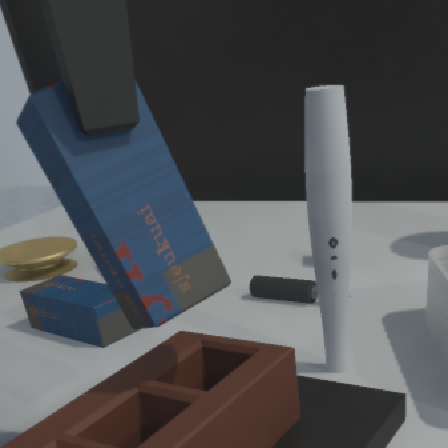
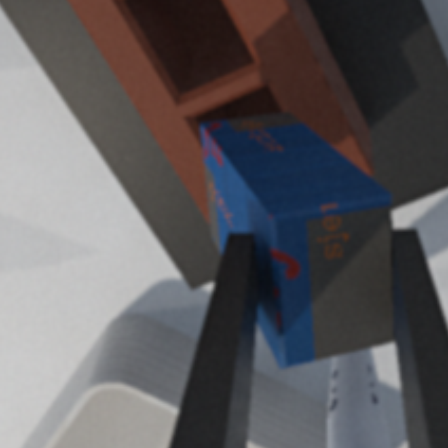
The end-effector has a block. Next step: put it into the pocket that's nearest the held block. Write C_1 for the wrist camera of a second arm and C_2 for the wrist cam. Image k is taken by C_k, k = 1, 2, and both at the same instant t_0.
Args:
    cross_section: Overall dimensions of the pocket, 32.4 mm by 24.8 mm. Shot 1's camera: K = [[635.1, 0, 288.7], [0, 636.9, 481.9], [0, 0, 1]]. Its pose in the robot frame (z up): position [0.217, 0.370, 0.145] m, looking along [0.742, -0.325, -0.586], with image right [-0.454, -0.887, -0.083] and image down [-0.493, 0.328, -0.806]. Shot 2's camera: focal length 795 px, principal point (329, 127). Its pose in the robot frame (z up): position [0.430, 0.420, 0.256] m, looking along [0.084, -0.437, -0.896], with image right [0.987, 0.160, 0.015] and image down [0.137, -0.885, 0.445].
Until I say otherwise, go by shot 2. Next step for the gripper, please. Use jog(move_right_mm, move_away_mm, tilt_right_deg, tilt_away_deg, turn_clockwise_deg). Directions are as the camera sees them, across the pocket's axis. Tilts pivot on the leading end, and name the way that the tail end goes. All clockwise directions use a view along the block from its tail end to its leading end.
jog(0.6, 4.3, -16, 14, -24)
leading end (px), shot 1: (182, 307)
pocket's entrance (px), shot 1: (203, 363)
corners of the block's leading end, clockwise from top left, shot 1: (136, 329), (203, 291), (229, 285), (158, 327)
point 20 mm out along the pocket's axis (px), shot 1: (194, 311)
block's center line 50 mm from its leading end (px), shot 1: (106, 162)
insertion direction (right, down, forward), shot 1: [0.08, 0.81, 0.59]
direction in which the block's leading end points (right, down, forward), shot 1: [0.41, 0.81, 0.42]
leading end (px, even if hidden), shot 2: (249, 172)
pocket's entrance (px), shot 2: (255, 147)
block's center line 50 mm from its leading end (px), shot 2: (303, 241)
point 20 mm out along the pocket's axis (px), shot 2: (250, 181)
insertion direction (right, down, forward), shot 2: [-0.01, -0.44, 0.90]
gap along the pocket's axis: 23 mm
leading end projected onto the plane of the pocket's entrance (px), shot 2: (254, 135)
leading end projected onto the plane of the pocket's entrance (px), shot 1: (193, 366)
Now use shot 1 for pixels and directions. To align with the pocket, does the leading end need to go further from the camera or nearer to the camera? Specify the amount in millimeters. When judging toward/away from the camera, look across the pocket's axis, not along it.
further, 2 mm
